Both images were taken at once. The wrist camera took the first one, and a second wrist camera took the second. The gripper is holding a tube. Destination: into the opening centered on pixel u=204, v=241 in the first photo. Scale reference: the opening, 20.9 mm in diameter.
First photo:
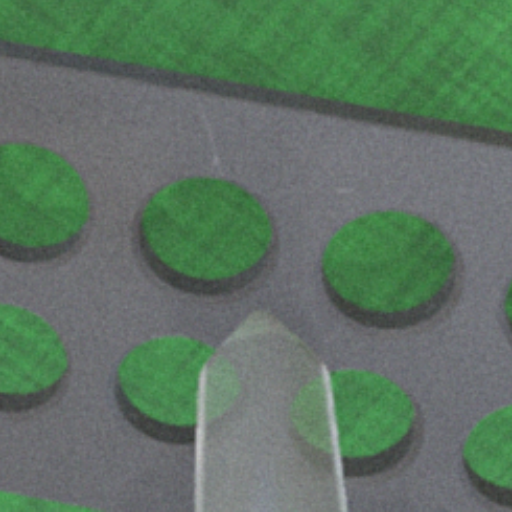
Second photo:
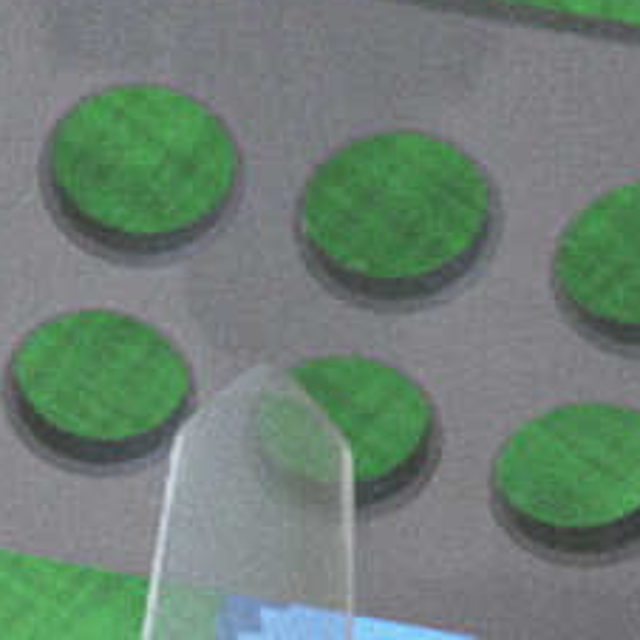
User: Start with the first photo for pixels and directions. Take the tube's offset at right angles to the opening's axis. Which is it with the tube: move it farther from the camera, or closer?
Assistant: Move it closer to the camera, 10.0 mm.
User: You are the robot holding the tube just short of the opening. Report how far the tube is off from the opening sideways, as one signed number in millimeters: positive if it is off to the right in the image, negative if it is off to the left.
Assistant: +10.0 mm
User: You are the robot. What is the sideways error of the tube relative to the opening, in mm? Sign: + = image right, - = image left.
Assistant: +10.0 mm
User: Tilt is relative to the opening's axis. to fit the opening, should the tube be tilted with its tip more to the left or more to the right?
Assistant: right
